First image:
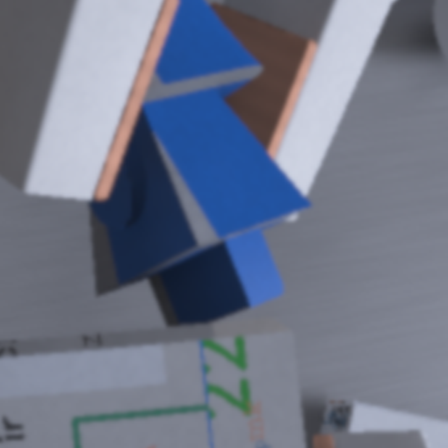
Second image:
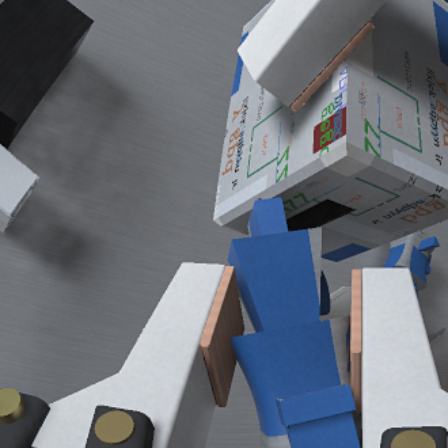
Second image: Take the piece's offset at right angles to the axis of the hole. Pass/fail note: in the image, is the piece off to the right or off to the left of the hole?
Off to the left
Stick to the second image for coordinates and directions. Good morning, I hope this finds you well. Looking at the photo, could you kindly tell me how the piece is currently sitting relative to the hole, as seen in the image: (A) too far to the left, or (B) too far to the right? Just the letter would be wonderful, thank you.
A
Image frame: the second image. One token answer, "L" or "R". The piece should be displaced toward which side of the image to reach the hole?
R
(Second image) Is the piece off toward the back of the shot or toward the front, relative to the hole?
Toward the front
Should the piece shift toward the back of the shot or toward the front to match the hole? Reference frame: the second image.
Toward the back
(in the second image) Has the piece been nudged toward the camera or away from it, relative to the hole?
Toward it
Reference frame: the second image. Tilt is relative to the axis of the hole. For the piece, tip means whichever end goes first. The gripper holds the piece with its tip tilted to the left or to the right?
The tip is tilted to the left.
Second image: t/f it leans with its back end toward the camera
false
